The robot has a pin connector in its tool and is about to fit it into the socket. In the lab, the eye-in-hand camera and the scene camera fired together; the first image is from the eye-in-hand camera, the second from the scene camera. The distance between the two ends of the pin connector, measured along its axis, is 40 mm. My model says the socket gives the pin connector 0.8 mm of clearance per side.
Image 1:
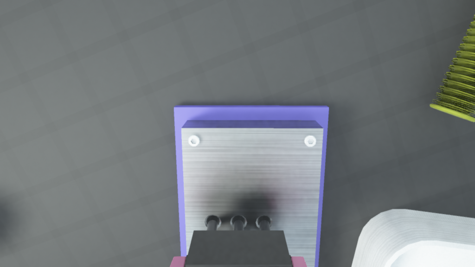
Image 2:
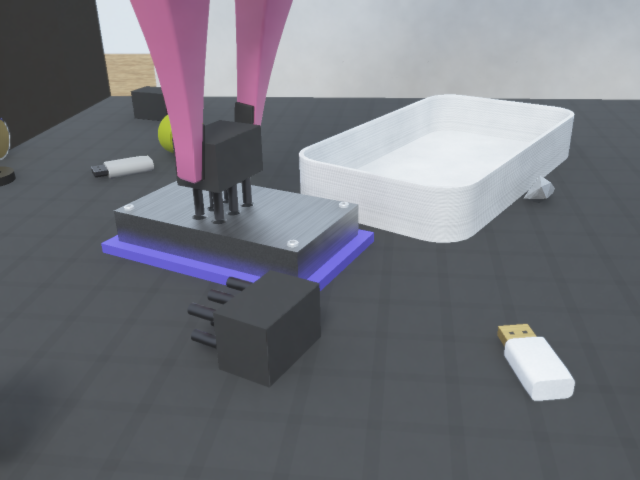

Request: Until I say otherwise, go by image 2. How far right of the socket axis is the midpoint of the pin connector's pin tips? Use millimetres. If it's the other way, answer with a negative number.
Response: +0.3

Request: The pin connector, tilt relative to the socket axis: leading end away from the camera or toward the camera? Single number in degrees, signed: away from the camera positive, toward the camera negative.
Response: 0
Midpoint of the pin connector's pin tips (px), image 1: (238, 236)
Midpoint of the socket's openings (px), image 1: (238, 233)
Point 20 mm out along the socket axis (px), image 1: (238, 259)
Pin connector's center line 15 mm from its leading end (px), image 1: (238, 255)
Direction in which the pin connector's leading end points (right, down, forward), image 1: [0.00, -0.25, 0.97]
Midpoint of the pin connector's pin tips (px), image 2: (224, 207)
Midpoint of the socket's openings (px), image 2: (223, 210)
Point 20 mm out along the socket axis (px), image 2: (220, 173)
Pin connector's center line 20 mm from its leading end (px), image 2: (220, 170)
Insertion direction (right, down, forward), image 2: [0.02, 0.90, 0.43]
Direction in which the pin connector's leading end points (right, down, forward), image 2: [0.02, 0.91, 0.42]
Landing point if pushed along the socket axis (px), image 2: (224, 210)
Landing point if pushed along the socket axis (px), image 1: (238, 234)

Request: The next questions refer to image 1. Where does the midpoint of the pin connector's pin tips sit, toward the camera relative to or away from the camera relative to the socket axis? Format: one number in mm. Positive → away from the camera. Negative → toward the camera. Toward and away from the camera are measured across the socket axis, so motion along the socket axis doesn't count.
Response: +0.4
